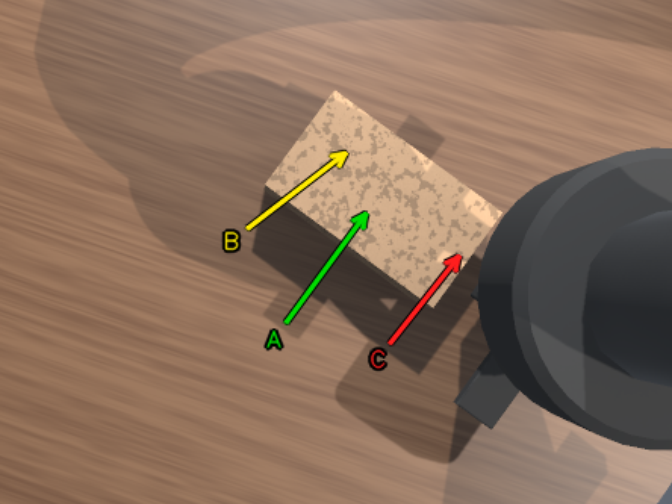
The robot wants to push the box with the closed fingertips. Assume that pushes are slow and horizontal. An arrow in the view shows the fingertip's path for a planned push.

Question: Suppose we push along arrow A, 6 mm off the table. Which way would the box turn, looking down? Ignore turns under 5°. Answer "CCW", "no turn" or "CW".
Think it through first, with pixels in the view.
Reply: The push goes from [286, 321] to [365, 214].
In the view, it goes mostly up.
The center of mass is at [379, 201].
The push's line passes through the center of mass.
Pushing up, through the center of mass, slides it with almost no turn.
Answer: no turn
